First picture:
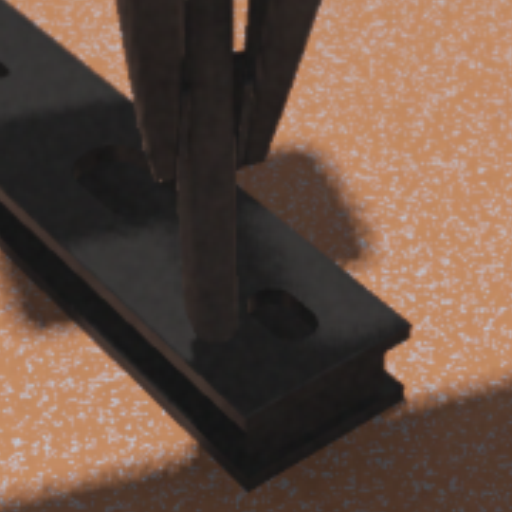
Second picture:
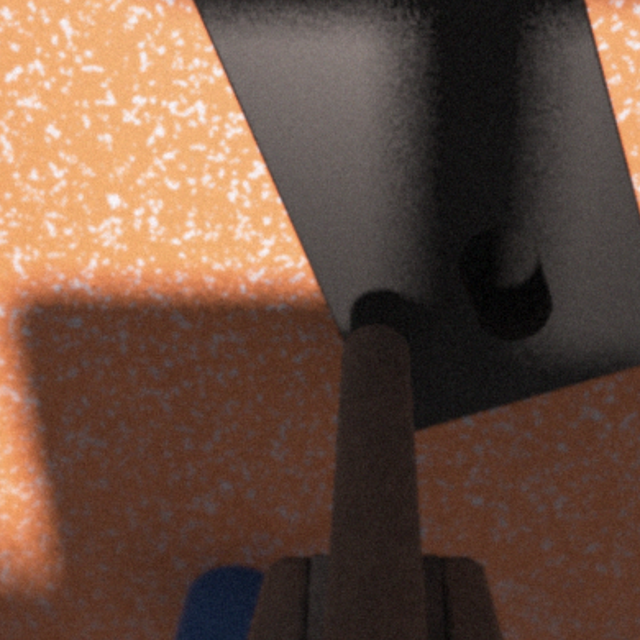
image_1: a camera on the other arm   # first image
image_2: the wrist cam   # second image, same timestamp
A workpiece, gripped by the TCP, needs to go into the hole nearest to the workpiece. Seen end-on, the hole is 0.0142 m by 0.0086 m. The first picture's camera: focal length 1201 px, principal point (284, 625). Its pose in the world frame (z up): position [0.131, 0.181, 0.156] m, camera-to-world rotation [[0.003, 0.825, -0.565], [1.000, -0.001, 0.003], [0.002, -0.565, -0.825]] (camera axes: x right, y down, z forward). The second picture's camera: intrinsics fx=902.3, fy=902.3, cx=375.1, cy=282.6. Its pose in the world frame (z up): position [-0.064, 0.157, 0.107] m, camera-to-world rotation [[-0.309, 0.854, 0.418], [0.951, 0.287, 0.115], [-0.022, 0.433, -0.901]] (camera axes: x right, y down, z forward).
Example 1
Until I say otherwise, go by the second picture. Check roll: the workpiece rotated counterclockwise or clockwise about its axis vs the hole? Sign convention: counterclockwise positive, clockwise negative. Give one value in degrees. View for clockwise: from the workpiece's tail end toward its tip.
-20.4

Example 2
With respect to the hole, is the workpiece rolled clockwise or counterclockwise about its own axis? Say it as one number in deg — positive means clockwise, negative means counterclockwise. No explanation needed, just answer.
+20.4

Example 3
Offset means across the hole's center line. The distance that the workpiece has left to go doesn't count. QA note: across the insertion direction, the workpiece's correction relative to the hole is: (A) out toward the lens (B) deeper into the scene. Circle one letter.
A

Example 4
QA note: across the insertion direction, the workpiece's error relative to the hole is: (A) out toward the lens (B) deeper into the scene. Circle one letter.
B
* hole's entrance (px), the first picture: (282, 313)
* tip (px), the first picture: (210, 319)
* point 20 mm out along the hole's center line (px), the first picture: (282, 213)
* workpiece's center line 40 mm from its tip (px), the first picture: (202, 82)
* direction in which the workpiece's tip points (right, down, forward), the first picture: [-0.02, 0.57, 0.82]
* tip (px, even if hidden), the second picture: (375, 373)
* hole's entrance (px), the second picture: (506, 285)
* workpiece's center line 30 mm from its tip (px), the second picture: (375, 583)
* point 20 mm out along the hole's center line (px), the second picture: (530, 383)
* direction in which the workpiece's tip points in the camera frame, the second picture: [0.00, -0.44, 0.90]
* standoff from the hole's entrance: 8.0 mm
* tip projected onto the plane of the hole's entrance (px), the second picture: (377, 336)
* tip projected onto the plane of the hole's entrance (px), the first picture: (212, 357)

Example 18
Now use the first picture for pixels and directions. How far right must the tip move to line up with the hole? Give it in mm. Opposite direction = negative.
+11.8

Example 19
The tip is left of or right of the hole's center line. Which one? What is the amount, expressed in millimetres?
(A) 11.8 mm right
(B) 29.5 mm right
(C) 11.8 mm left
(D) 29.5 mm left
C

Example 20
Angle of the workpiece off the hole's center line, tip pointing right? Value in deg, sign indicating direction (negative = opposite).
-1.3
